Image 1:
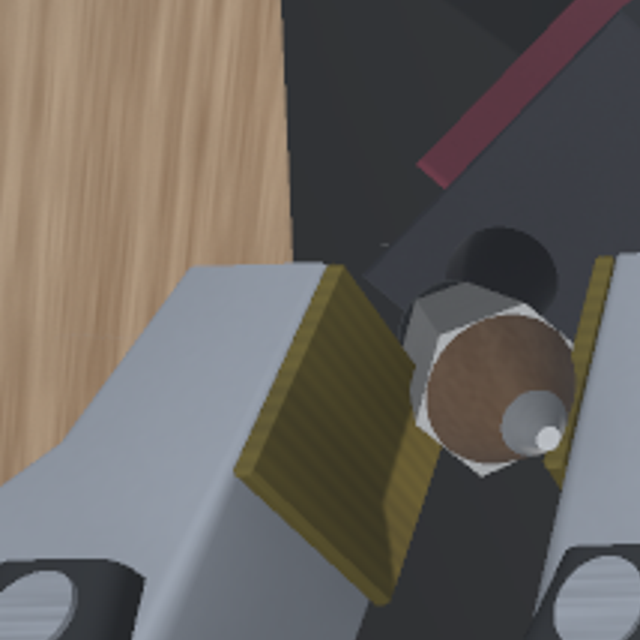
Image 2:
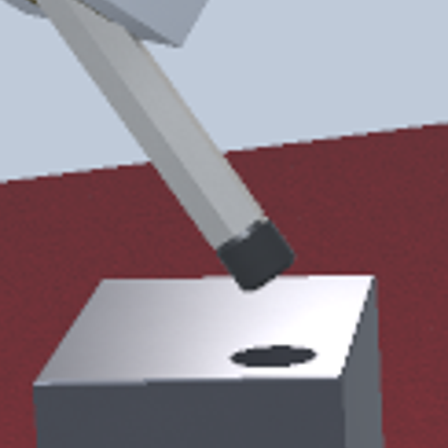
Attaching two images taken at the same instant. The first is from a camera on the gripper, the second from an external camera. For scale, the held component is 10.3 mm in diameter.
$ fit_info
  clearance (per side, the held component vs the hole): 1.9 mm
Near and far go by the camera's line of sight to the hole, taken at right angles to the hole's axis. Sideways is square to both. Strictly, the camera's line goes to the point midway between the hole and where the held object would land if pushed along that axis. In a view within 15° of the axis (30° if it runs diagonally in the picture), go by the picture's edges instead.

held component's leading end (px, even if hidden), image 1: (448, 325)
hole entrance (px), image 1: (502, 279)
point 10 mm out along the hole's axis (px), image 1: (471, 315)
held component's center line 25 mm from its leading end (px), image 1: (461, 340)
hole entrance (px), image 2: (273, 356)
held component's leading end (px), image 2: (272, 277)
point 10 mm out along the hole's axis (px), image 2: (270, 296)
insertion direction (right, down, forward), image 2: [0.01, 0.96, 0.28]
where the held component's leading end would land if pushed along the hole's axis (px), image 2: (276, 358)
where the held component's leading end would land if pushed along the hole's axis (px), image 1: (491, 276)

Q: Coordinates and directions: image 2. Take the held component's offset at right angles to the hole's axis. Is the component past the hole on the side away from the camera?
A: No

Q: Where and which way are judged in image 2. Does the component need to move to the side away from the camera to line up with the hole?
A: Yes

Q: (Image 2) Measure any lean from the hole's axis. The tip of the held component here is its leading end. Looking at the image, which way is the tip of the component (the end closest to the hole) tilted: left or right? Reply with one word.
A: right

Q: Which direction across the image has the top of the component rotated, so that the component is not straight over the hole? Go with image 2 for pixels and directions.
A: Left

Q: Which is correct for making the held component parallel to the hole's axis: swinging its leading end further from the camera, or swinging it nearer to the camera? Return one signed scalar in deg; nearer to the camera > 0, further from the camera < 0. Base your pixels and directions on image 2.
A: -7

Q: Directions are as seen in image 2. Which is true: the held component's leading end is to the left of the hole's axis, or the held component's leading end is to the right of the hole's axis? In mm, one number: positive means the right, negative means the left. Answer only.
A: 0.4

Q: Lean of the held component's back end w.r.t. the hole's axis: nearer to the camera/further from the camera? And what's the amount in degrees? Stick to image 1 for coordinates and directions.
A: nearer, 33 degrees

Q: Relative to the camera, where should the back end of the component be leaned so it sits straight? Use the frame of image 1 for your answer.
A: Away from the camera
